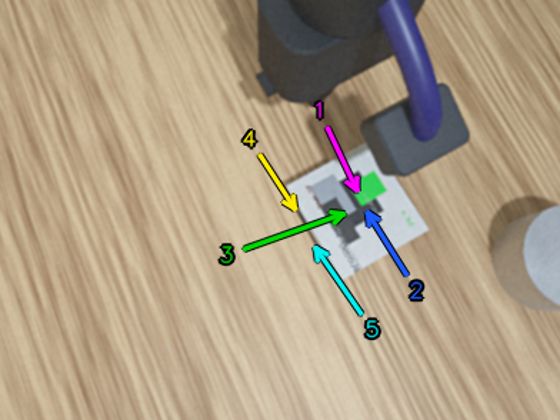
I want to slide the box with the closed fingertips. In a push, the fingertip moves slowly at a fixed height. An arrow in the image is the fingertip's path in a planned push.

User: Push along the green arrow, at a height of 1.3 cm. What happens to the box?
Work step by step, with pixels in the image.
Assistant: The push goes from [244, 248] to [343, 213].
In the image, it goes mostly right.
The center of mass is at [353, 210].
The push's line passes through the center of mass.
Pushing right, through the center of mass, slides it with almost no turn.
Answer: It slides along with almost no turn.
